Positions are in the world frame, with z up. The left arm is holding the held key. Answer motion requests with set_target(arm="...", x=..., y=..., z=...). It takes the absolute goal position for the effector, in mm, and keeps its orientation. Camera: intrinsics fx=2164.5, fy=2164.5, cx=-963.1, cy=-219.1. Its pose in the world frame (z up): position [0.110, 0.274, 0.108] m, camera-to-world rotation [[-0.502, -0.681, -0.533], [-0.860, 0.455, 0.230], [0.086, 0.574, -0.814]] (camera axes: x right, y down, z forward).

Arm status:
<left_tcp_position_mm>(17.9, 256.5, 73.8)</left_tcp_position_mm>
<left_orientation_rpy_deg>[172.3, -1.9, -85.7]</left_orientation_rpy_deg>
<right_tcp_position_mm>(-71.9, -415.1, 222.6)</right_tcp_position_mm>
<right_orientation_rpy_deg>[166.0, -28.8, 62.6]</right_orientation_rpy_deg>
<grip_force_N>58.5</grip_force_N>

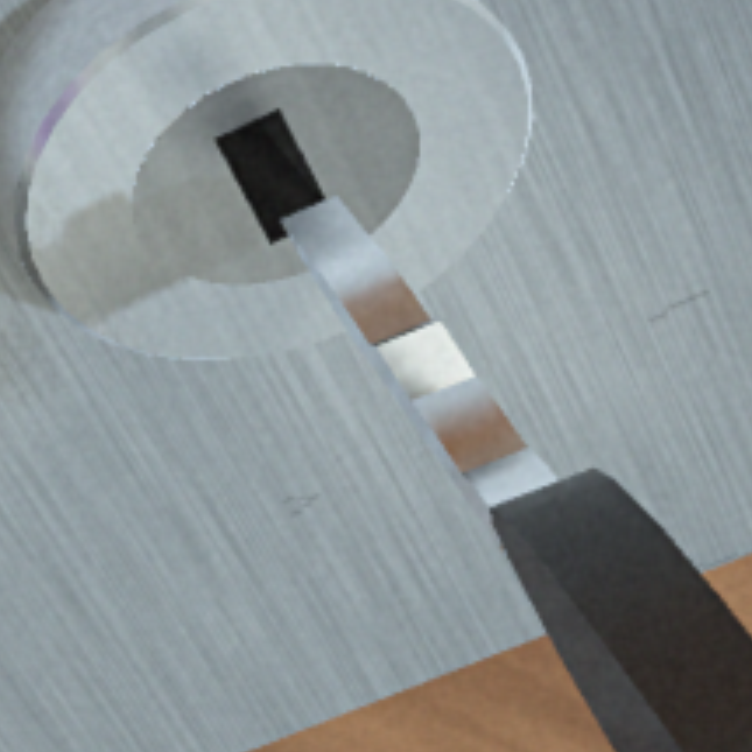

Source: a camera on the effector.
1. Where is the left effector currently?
(17.9, 256.5, 73.8)
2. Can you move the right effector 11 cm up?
set_target(arm="right", x=-71.9, y=-415.1, z=332.6)
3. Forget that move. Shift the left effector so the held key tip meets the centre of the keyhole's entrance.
set_target(arm="left", x=17.5, y=256.7, z=70.4)
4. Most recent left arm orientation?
[172.3, -1.9, -85.7]
